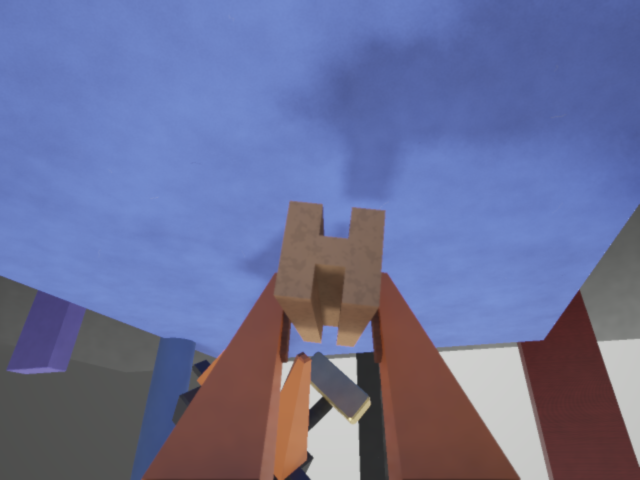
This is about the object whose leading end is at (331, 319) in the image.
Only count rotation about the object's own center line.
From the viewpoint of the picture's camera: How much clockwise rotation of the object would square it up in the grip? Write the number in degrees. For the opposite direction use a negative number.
-6
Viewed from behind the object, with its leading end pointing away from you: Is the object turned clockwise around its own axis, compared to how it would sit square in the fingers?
Yes
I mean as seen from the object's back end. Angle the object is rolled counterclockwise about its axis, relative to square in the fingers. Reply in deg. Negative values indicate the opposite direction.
-6
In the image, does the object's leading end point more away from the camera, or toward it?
Away
